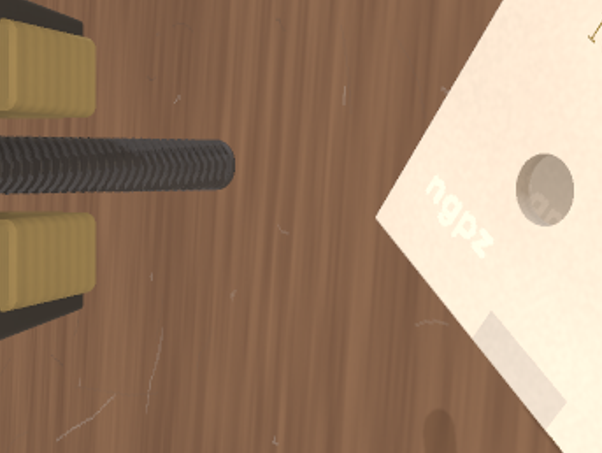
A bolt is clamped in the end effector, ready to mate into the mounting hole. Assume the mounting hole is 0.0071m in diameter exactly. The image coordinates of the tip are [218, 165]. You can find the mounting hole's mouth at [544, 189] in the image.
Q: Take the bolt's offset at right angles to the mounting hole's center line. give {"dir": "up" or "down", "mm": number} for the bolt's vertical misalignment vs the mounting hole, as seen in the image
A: {"dir": "up", "mm": 2.9}

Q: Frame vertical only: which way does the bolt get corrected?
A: Toward the bottom

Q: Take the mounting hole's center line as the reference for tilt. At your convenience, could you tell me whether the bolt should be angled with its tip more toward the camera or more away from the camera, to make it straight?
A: Toward

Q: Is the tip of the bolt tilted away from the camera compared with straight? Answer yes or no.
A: yes

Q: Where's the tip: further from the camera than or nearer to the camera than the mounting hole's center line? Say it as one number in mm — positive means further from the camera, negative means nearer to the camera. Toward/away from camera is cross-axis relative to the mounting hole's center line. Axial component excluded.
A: 38.1

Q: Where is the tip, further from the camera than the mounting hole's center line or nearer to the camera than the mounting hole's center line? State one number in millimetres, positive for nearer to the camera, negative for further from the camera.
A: -38.1

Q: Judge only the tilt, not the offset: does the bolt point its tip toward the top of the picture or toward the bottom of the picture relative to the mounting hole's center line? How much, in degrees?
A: 0°

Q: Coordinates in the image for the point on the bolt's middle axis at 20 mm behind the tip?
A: [84, 165]

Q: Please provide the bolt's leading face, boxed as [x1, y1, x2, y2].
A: [201, 140, 236, 189]

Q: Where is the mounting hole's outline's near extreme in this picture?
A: [574, 190]

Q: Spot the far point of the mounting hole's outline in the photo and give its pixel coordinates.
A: [515, 189]

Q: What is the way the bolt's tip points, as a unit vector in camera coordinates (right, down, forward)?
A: [0.69, 0.00, 0.72]

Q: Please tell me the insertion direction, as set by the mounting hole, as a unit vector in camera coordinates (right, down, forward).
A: [0.80, 0.00, 0.60]

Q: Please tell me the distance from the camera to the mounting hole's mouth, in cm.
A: 12.5 cm

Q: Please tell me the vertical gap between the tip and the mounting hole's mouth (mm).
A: 11.5

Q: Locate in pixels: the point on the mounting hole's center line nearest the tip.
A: [463, 191]

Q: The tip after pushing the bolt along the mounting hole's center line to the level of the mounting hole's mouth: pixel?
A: [294, 165]
